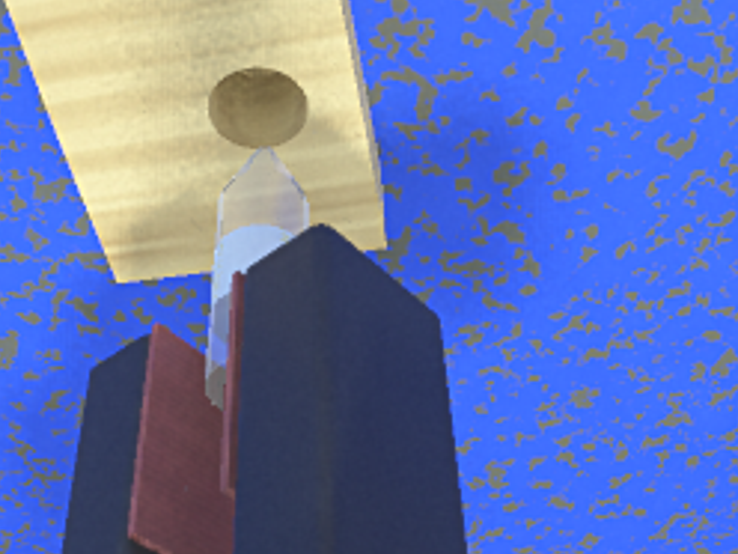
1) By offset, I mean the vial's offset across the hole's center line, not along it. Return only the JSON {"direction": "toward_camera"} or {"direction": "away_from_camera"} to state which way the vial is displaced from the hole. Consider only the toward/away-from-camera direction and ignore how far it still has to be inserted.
{"direction": "away_from_camera"}
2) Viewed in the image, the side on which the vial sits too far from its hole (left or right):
Right
